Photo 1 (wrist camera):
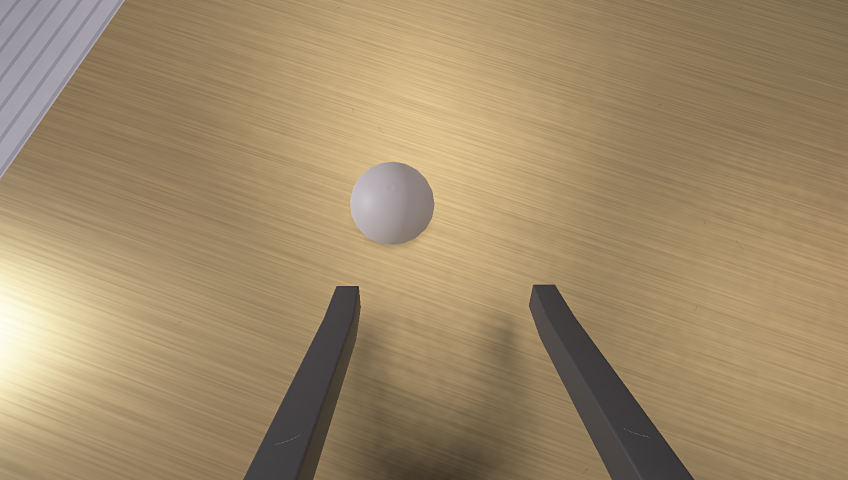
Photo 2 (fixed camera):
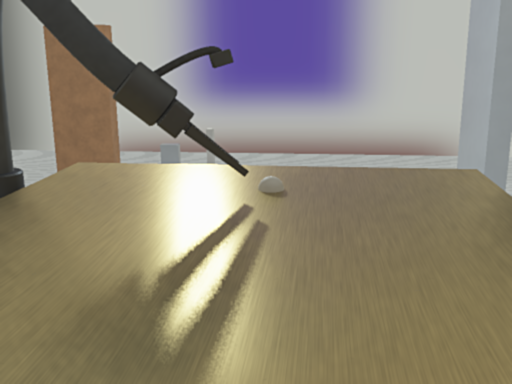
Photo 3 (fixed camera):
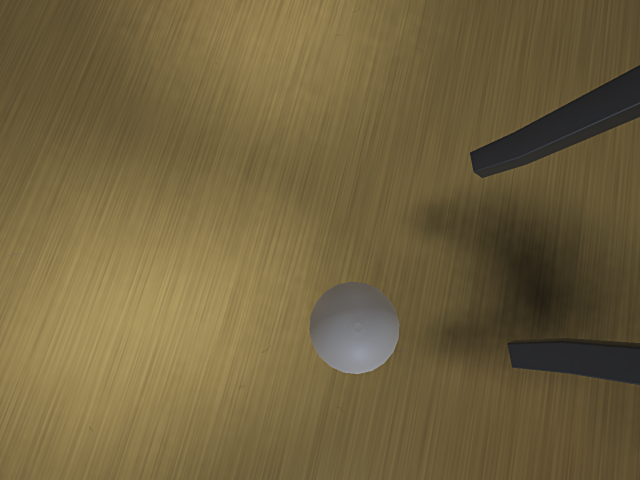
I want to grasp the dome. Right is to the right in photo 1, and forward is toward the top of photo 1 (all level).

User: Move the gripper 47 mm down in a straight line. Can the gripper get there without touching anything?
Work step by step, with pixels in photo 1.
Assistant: Path of the gripper's tip: (445, 296) to (438, 309)
Height above the table: 46 mm to -2 mm
After 41 mm, a finger hits the table at (353, 317).
Answer: No
